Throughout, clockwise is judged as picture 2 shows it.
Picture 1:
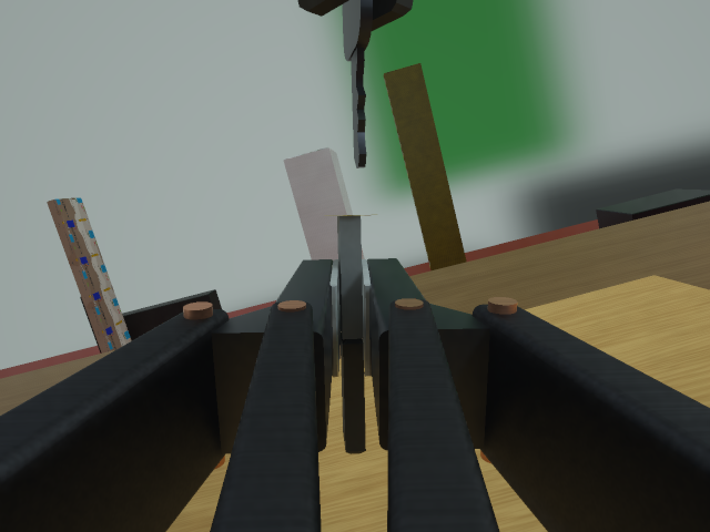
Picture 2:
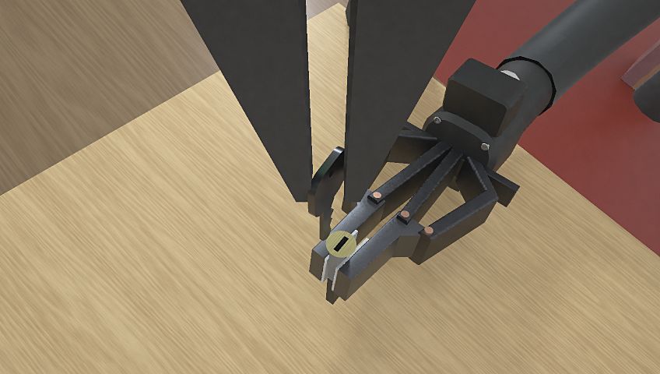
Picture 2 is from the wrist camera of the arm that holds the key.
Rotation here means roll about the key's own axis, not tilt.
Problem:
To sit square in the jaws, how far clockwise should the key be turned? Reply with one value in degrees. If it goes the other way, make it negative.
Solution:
-31
